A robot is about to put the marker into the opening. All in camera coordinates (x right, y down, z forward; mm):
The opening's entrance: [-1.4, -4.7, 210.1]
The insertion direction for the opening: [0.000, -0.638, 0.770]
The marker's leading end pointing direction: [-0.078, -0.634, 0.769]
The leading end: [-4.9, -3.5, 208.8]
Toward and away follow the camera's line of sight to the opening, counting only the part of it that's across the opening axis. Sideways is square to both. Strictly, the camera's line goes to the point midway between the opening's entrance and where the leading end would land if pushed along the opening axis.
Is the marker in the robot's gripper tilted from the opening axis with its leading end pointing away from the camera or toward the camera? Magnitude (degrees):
0°
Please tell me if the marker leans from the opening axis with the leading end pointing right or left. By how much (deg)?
left, 4°
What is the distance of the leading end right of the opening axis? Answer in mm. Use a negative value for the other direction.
-3.5
